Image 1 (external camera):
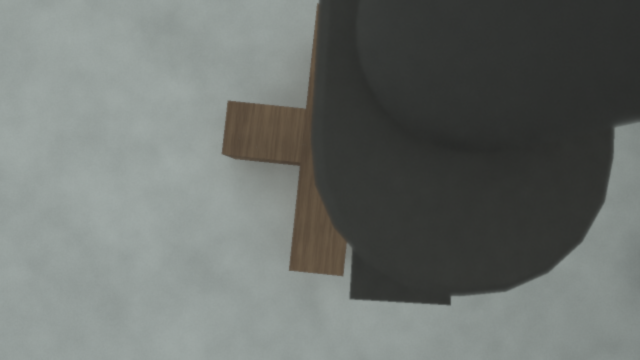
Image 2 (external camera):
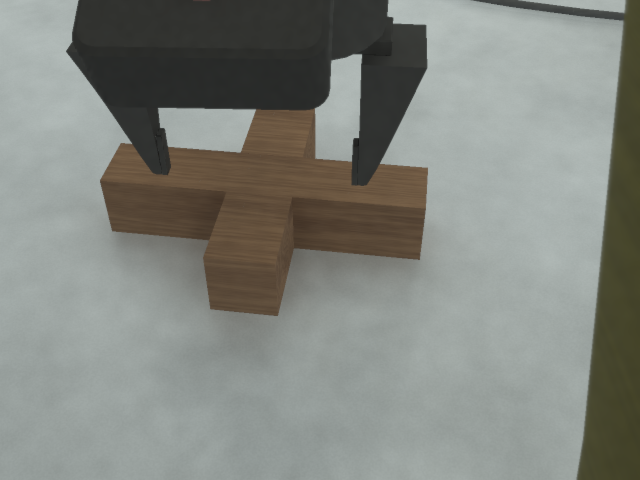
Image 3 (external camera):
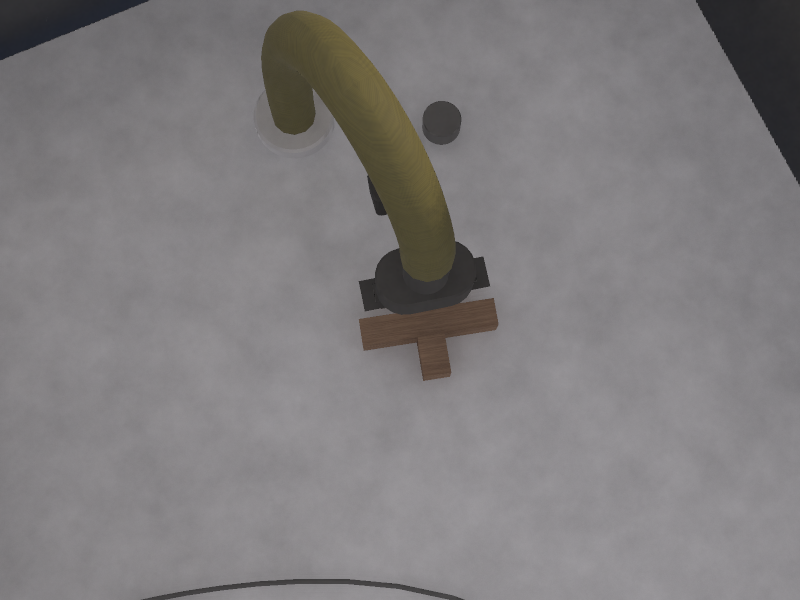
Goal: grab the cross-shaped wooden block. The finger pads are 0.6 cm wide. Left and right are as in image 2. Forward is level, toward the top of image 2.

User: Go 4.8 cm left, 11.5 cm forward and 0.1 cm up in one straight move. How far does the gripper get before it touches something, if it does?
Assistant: All the way
